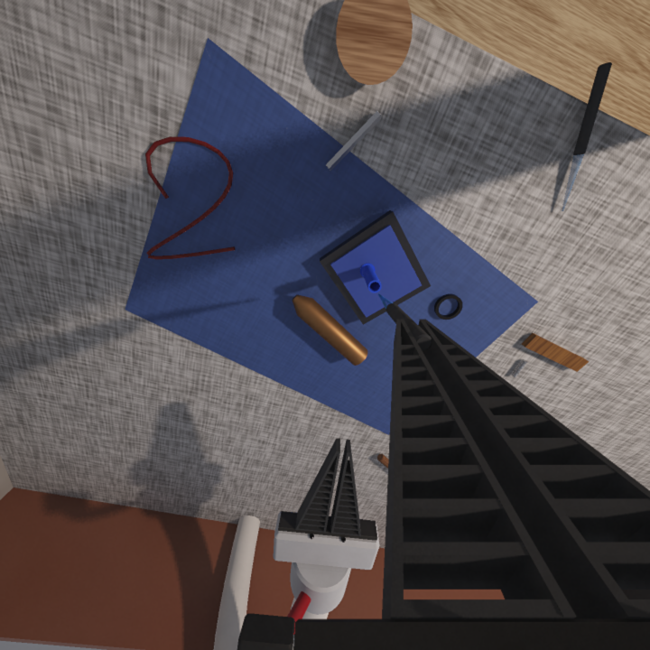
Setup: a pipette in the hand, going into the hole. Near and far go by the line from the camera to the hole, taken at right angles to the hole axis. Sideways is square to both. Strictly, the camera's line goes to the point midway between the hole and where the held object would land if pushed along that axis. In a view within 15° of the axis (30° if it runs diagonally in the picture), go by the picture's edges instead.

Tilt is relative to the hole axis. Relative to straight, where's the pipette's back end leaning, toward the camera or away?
It's leaning toward the camera.

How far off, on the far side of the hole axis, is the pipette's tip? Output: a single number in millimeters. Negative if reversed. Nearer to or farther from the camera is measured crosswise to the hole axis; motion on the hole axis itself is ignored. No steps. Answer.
1.6
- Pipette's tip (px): (378, 294)
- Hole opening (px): (374, 286)
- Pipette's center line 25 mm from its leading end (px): (384, 300)
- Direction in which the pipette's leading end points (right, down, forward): [0.00, -0.33, 0.95]

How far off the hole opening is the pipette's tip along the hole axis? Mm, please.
Can't tell exactly at this size: probably 4 to 32 mm. A closer look would settle it.
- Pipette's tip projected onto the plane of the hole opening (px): (375, 287)
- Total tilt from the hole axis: 10.0 degrees
